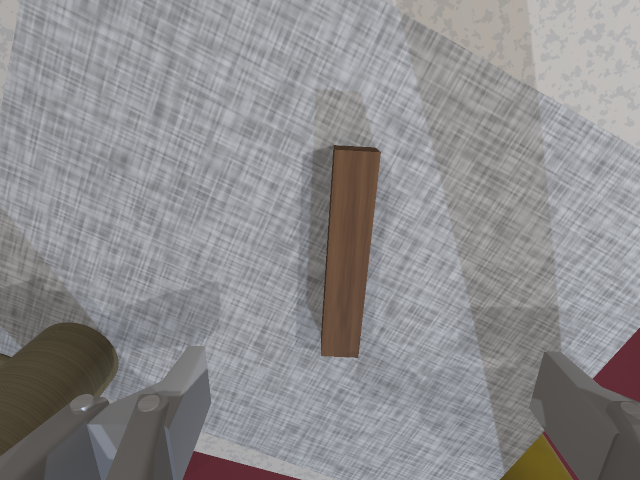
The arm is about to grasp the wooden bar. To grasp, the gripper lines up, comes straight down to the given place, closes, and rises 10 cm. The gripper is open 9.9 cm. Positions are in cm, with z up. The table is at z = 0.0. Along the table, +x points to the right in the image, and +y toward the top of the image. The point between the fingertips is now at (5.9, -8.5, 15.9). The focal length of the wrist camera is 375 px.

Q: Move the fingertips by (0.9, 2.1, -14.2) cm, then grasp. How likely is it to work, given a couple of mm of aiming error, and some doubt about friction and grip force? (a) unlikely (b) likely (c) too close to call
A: b
